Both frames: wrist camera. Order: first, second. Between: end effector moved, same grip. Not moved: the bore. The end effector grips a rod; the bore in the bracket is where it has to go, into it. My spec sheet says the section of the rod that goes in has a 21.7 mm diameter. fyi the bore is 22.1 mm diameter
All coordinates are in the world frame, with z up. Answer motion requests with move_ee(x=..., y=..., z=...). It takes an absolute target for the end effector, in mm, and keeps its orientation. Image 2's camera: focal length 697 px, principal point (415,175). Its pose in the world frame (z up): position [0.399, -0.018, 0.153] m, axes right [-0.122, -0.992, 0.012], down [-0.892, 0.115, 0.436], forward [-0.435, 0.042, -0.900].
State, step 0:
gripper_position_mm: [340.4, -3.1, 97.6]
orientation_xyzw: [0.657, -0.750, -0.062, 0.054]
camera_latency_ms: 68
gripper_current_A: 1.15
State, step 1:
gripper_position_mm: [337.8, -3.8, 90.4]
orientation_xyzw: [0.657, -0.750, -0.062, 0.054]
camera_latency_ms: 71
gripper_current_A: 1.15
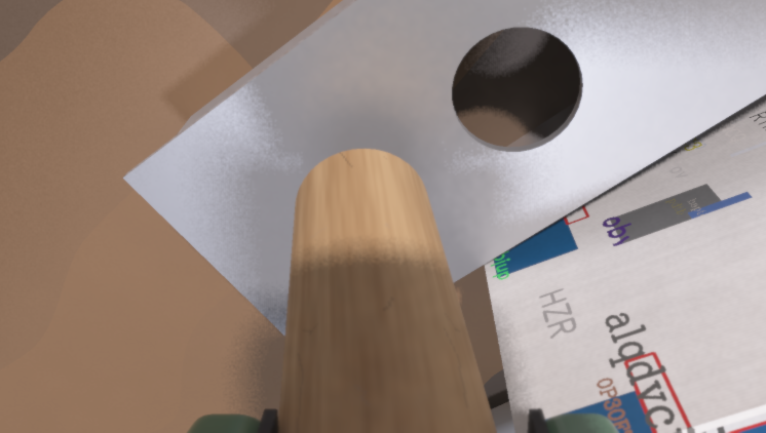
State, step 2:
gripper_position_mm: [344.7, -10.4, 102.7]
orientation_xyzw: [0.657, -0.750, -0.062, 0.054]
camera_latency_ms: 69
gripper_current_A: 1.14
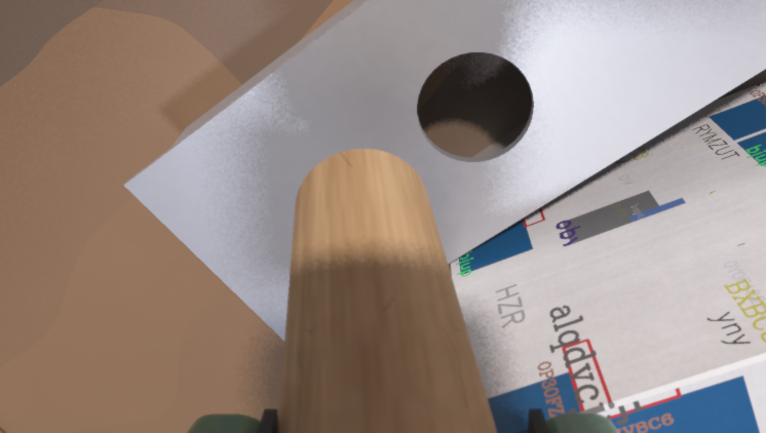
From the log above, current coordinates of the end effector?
[344.7, -10.4, 102.7]
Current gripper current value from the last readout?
1.14 A
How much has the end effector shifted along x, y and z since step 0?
[4.3, -7.3, 5.1]
